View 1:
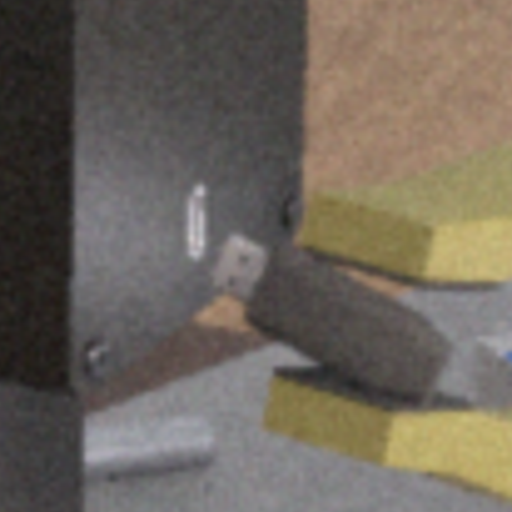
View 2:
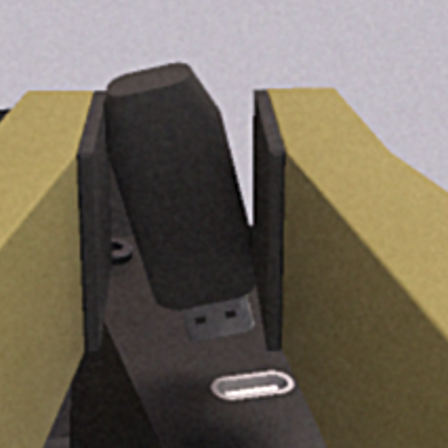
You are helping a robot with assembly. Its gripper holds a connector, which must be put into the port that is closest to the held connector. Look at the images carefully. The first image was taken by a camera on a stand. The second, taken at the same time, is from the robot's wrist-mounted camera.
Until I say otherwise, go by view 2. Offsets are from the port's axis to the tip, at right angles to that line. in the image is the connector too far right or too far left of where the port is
too far left
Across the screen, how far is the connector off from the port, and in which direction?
4.4 mm to the left
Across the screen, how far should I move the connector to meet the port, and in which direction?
4.4 mm to the right
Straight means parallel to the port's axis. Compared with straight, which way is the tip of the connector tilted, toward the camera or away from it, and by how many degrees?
Away from the camera, 9°
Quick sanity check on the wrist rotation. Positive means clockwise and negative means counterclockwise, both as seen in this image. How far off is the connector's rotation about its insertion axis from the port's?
17°
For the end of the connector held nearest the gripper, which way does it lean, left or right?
left
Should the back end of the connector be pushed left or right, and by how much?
Right, 16°
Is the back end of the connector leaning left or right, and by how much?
Left, 16°
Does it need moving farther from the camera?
No.
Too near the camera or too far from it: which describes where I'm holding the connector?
Too far from it.
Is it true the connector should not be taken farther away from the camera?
Yes
